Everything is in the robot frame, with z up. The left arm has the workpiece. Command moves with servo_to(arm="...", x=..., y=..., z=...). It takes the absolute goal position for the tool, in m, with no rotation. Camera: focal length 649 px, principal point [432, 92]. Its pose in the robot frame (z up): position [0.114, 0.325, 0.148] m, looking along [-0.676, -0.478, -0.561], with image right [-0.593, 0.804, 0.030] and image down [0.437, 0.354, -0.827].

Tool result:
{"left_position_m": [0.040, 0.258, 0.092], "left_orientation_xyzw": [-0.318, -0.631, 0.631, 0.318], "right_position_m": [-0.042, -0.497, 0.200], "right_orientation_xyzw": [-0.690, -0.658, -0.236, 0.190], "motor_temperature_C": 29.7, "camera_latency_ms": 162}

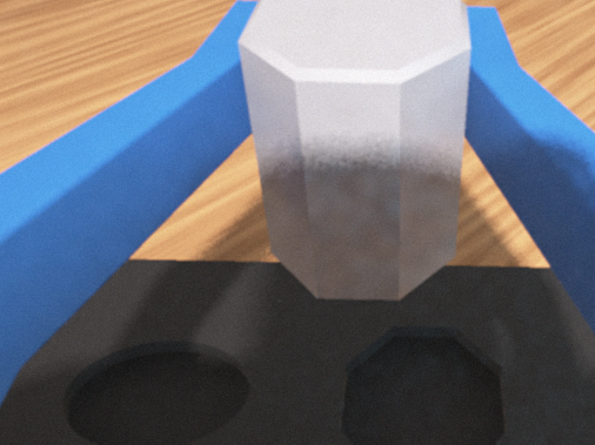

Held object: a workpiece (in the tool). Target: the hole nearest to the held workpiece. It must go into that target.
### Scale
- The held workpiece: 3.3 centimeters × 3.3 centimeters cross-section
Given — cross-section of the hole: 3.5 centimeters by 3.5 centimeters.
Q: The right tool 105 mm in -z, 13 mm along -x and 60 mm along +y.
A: servo_to(arm="right", x=-0.055, y=-0.437, z=0.095)

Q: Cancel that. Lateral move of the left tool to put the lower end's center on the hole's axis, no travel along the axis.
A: servo_to(arm="left", x=0.039, y=0.272, z=0.092)
